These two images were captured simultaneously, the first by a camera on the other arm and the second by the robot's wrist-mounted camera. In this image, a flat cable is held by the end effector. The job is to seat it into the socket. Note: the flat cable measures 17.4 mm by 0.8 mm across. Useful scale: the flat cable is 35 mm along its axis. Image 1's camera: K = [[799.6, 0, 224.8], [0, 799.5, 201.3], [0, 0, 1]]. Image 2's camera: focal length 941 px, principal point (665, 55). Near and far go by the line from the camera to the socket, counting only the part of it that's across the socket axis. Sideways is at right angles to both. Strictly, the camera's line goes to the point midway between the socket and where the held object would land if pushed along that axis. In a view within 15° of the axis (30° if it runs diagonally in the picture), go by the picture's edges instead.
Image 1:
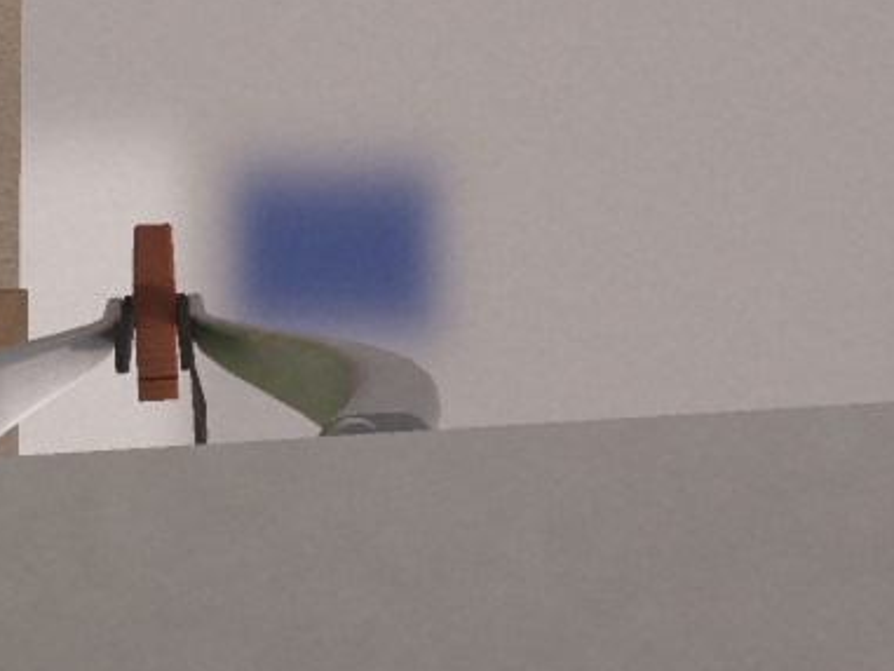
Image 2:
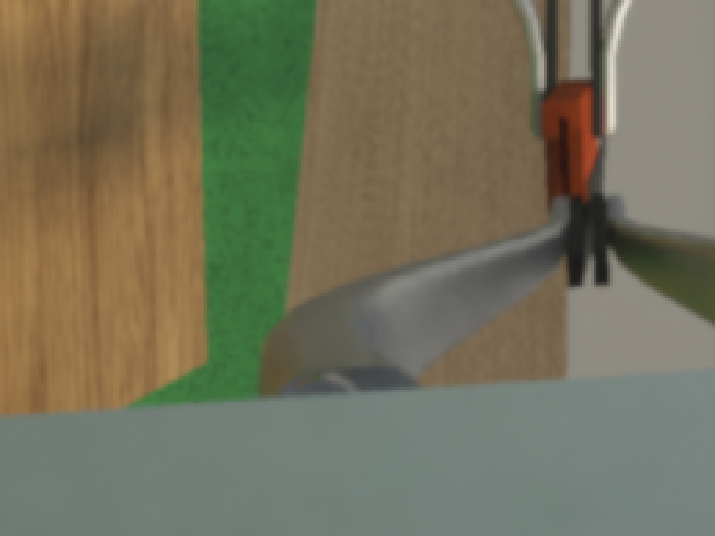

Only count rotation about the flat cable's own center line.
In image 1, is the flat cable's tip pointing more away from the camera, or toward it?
Toward
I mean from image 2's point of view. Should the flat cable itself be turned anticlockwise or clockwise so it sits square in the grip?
Anticlockwise
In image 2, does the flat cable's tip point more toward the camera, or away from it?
Away
